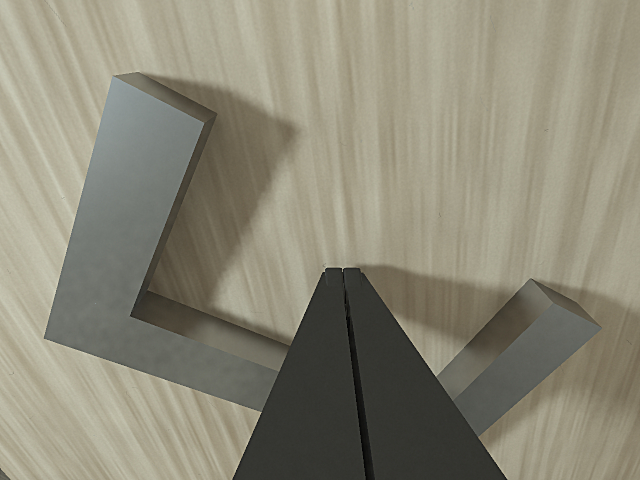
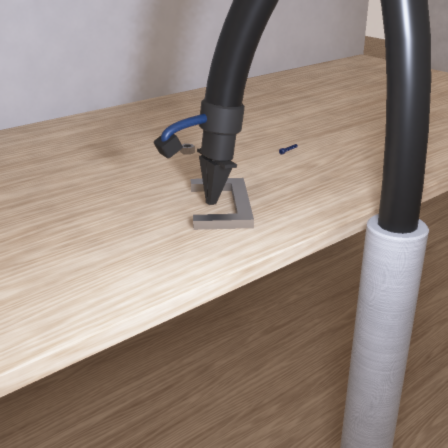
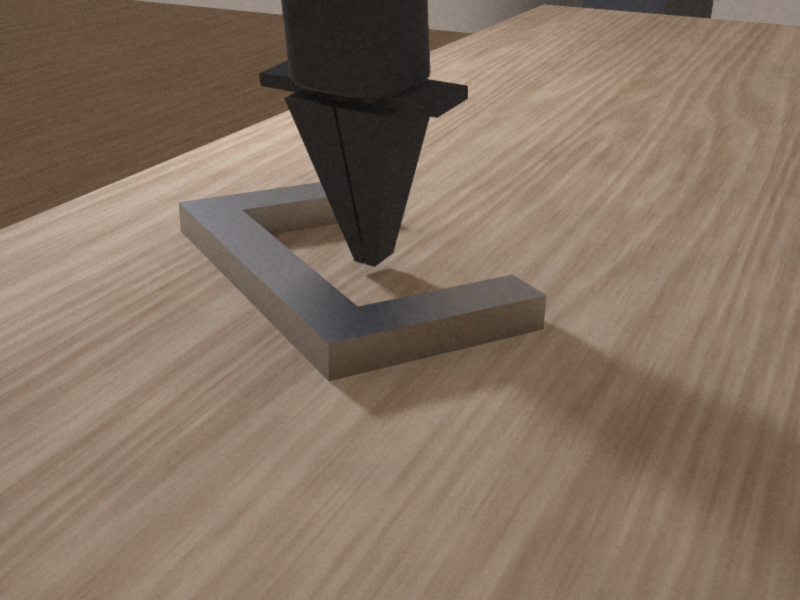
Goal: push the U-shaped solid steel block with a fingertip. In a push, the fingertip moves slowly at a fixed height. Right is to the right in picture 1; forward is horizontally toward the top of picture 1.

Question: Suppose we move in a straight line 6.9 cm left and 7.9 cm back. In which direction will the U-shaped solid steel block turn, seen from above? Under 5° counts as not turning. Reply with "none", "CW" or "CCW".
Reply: CCW

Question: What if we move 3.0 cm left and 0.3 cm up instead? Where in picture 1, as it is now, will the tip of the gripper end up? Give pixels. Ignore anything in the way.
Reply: (253, 289)

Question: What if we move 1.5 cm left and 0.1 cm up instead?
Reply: (299, 284)
